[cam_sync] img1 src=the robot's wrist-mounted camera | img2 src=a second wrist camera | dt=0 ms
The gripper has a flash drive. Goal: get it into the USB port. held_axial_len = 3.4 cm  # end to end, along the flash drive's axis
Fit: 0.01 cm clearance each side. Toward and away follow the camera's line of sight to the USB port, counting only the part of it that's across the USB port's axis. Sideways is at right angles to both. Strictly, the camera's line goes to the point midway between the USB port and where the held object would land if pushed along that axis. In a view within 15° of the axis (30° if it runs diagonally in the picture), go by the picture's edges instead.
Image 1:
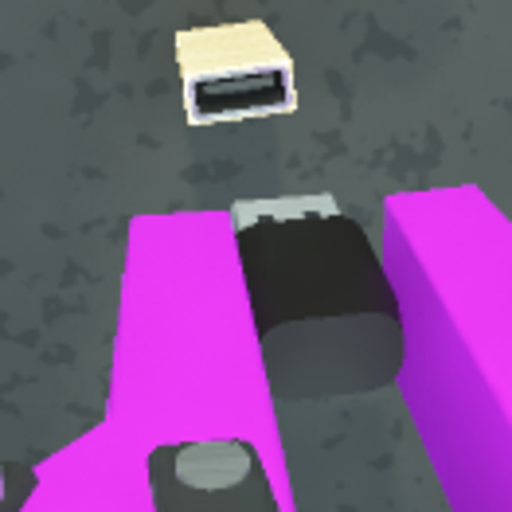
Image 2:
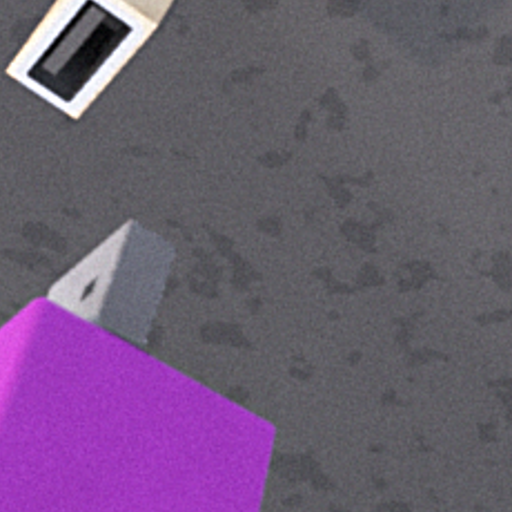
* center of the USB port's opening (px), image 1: (240, 92)
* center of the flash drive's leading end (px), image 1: (282, 214)
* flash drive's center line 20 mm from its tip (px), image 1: (307, 289)
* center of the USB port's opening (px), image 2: (78, 51)
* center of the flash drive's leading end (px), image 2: (113, 266)
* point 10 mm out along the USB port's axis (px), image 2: (34, 118)
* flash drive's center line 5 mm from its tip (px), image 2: (97, 312)
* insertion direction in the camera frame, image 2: [0.10, -0.62, 0.78]
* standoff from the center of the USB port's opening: 20.9 mm
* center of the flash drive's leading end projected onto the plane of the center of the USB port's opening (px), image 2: (196, 113)
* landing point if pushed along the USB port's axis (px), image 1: (264, 169)

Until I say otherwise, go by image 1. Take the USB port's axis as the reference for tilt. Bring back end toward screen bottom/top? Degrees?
Toward screen top, 7°

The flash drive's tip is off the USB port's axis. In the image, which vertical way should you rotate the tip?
Down

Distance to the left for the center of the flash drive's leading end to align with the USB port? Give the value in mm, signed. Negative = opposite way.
3.5

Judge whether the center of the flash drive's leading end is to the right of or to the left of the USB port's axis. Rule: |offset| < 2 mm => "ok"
right

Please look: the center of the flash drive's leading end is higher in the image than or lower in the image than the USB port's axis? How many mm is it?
11.1 mm lower

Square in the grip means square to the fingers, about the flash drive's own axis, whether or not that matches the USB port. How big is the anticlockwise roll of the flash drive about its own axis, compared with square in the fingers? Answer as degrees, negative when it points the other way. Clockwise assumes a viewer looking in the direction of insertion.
0

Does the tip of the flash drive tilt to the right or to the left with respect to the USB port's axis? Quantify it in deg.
1° left

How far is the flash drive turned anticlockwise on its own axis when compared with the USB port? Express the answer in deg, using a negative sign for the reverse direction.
-4

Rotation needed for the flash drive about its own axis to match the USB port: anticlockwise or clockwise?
anticlockwise
